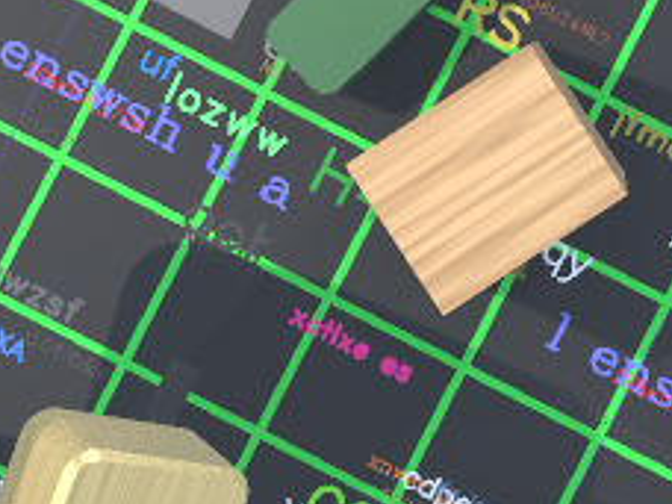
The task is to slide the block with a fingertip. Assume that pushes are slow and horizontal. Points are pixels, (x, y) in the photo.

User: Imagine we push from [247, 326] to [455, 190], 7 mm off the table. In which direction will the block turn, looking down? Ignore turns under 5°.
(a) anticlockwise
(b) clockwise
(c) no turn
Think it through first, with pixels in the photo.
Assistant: In the photo, it goes mostly right.
The center of mass is at [493, 169]. Projected to the push's height, it's at [499, 162].
The push's line passes through the center of mass.
Pushing right, through the center of mass, slides it with almost no turn.
Answer: c
